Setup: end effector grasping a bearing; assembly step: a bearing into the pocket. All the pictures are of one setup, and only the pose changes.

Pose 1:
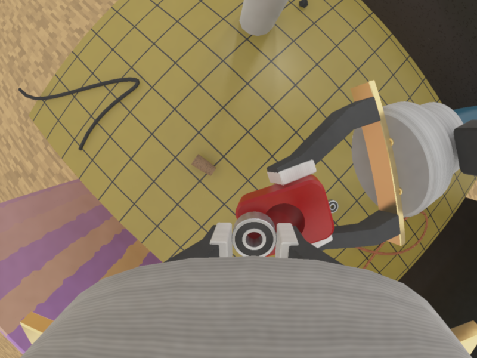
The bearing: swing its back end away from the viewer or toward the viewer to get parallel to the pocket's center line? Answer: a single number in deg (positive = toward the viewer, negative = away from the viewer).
-0.3
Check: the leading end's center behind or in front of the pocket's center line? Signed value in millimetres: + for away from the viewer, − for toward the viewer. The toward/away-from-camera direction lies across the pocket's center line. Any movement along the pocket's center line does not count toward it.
4

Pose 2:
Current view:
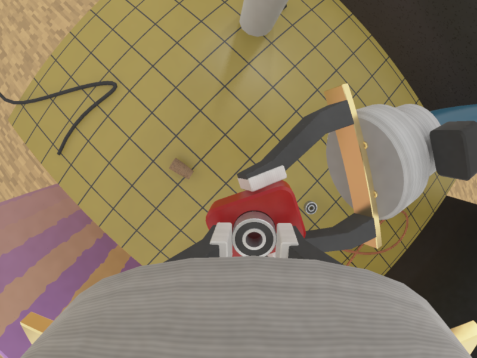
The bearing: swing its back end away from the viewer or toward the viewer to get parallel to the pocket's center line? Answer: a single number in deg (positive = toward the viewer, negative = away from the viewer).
0.1
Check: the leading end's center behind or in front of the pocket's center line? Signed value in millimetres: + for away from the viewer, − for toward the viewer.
0

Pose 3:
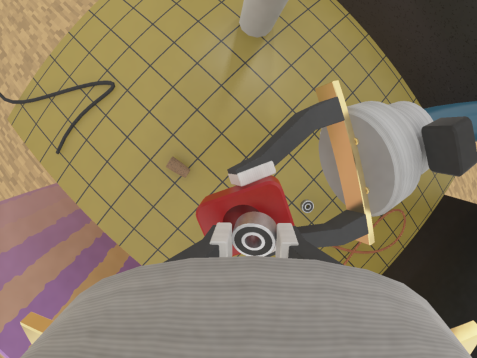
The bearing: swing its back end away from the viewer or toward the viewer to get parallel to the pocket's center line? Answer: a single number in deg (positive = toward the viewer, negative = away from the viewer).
15.6
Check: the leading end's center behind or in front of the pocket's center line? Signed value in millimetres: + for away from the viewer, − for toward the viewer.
0

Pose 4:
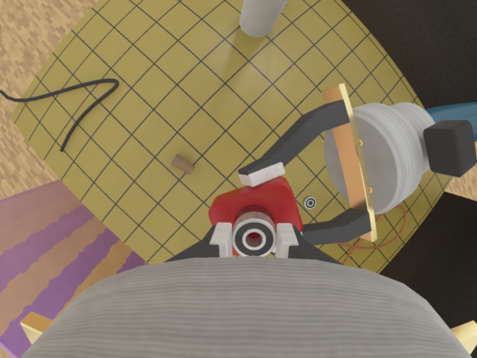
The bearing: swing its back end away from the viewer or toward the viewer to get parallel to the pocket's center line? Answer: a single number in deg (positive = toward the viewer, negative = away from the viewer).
-0.3
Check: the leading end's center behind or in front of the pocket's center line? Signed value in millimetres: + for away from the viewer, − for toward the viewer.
0
